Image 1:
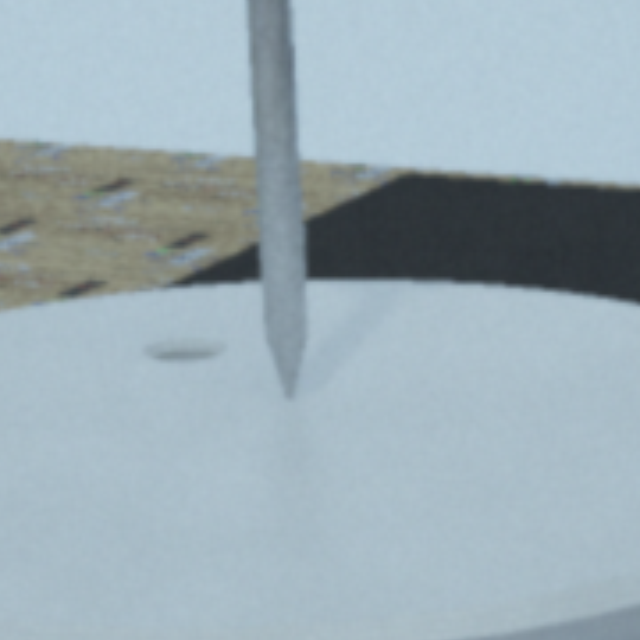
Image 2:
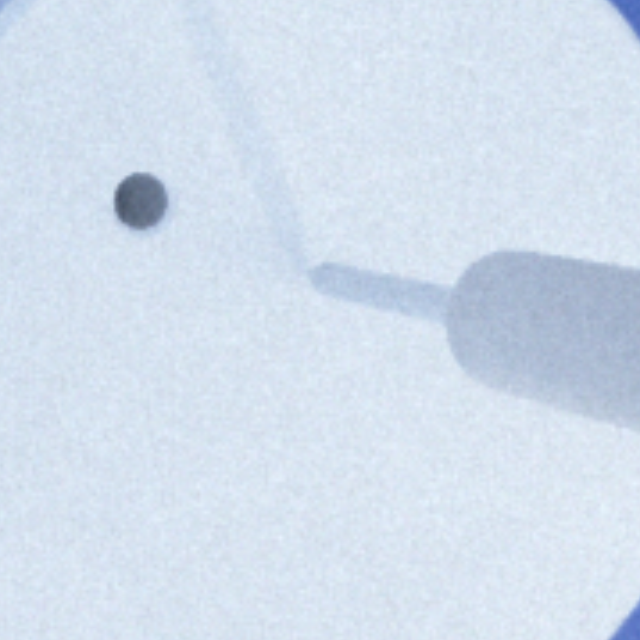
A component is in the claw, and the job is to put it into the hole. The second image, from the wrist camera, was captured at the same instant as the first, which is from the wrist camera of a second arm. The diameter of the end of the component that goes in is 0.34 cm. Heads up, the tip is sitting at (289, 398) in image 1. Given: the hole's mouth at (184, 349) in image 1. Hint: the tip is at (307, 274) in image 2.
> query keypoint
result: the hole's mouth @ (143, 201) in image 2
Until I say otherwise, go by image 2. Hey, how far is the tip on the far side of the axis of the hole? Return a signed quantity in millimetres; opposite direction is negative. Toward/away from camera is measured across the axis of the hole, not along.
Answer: 18
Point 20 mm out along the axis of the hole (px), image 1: (169, 108)
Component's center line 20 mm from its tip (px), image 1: (276, 144)
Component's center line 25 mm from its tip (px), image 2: (418, 299)
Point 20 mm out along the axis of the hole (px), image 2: (214, 213)
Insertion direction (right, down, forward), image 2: [-0.26, 0.00, 0.96]
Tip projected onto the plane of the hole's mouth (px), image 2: (307, 274)
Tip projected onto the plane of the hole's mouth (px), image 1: (290, 400)
